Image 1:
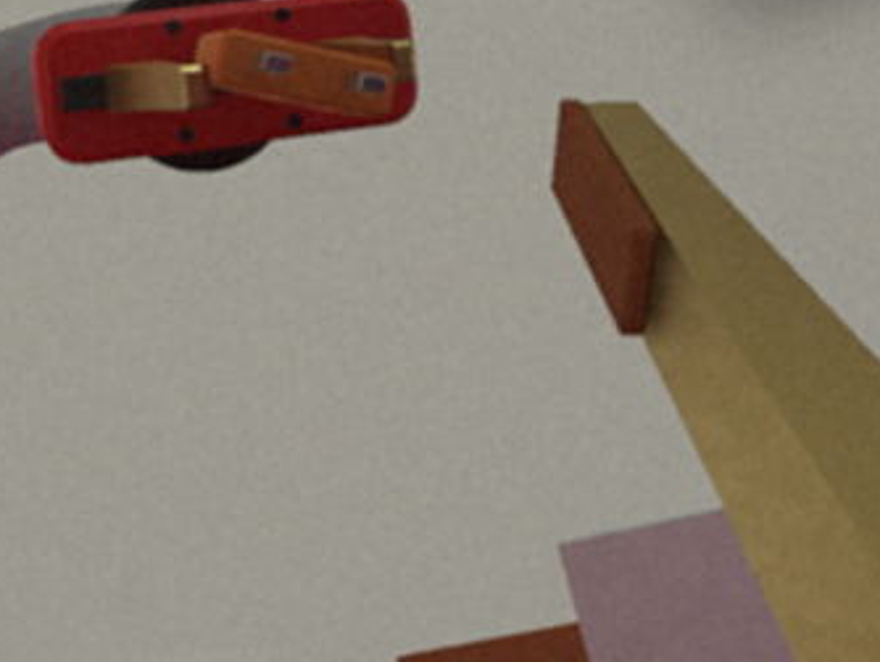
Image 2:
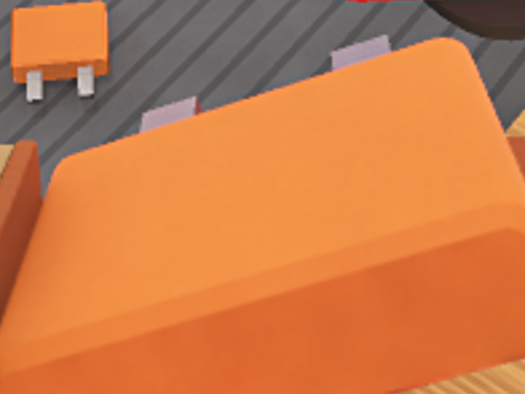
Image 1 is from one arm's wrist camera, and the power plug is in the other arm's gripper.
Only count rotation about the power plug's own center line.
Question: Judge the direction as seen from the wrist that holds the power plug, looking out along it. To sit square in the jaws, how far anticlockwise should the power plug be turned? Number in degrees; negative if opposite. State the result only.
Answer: -19
